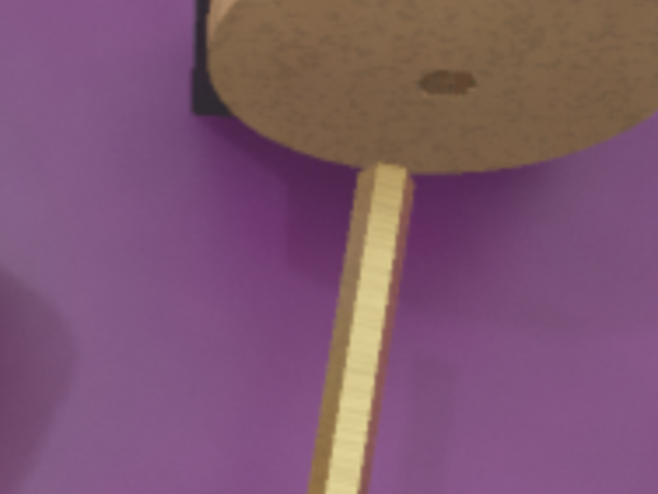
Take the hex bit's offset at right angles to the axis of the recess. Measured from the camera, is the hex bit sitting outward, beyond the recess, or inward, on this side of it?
Inward

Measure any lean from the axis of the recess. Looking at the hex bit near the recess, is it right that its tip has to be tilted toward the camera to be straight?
Yes

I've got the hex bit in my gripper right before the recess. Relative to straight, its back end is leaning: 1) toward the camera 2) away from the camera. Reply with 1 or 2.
1

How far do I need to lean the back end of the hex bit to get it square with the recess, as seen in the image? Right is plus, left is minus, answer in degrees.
7°

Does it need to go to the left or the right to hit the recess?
right

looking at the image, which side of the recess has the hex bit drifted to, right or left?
left

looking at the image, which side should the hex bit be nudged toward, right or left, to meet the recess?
right
